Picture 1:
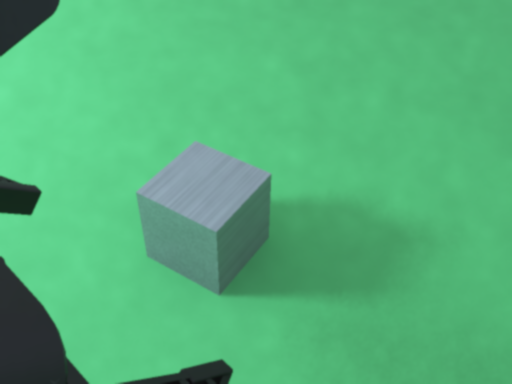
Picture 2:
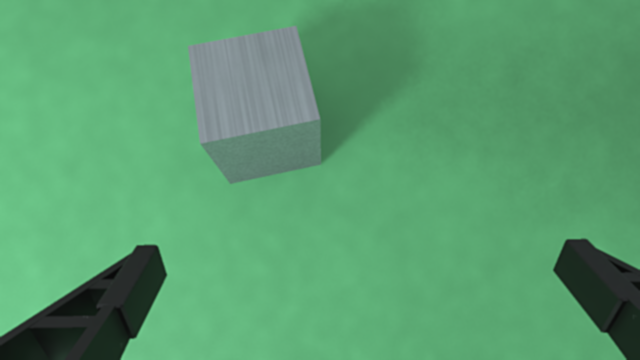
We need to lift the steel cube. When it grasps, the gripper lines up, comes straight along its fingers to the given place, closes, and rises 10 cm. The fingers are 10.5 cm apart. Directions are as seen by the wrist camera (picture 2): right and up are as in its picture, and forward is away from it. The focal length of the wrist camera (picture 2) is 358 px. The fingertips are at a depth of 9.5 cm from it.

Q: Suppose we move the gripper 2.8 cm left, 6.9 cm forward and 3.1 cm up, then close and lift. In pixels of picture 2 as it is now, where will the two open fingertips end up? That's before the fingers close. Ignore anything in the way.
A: [167, 159] and [396, 156]

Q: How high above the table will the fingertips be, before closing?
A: 2.1 cm

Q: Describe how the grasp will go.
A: It slips out as the fingers close.
